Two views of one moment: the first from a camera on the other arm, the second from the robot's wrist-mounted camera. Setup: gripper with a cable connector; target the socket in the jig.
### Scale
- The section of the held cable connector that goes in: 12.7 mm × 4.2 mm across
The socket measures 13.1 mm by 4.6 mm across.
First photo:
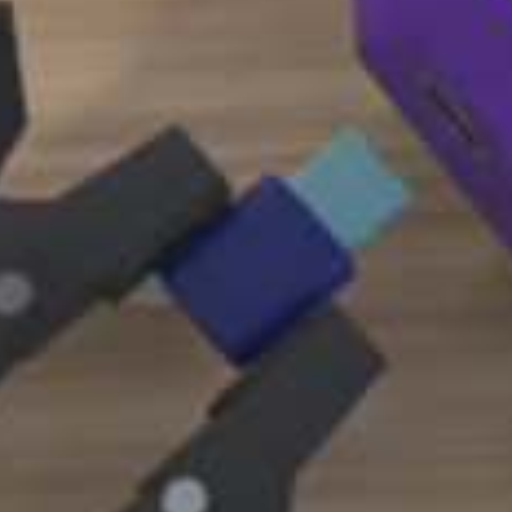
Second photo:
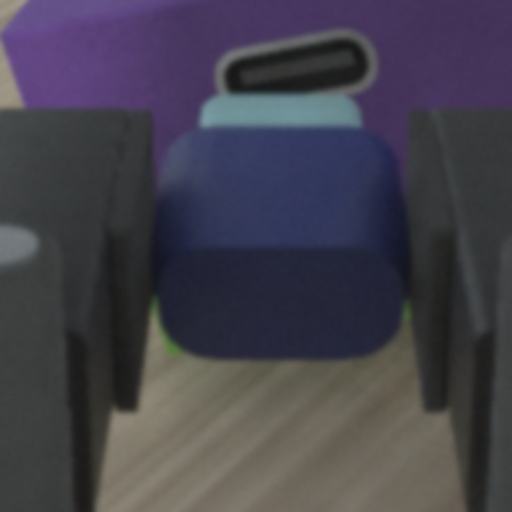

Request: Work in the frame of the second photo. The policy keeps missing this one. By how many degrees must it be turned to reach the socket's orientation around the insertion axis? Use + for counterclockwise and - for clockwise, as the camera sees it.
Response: 15.2°

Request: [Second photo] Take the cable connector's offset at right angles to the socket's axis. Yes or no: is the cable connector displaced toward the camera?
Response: Yes

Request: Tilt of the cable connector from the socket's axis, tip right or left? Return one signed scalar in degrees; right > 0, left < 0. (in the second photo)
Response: -8.0

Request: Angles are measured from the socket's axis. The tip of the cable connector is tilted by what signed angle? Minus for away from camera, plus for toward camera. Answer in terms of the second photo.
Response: -4.8°

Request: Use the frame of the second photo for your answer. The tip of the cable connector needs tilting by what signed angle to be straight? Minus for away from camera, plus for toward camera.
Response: +4.8°

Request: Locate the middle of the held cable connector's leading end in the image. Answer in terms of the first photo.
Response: (378, 165)

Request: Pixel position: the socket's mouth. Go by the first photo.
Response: (451, 115)

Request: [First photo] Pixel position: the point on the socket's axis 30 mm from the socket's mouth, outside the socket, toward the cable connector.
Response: (264, 231)

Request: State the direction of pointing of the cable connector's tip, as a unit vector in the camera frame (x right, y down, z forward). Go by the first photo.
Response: [0.71, -0.59, 0.37]

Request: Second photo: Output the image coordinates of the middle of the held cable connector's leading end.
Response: (280, 118)

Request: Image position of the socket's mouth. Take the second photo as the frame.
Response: (295, 71)

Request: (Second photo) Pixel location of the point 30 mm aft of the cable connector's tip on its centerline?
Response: (280, 296)

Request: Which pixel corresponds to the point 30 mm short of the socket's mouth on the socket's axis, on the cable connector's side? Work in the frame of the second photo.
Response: (232, 232)

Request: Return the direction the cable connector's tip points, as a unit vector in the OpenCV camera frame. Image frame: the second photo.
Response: [0.00, -0.40, 0.91]

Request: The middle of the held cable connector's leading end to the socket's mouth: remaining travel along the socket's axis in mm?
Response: 12.7 mm

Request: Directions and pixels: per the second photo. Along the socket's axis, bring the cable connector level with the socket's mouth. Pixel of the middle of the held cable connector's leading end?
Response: (303, 58)

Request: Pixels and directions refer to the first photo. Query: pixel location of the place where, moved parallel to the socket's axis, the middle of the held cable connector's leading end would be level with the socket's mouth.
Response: (456, 117)

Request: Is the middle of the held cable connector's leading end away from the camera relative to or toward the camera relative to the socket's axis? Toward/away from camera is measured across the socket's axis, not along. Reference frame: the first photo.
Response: Toward

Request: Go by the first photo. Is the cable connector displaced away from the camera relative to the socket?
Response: No
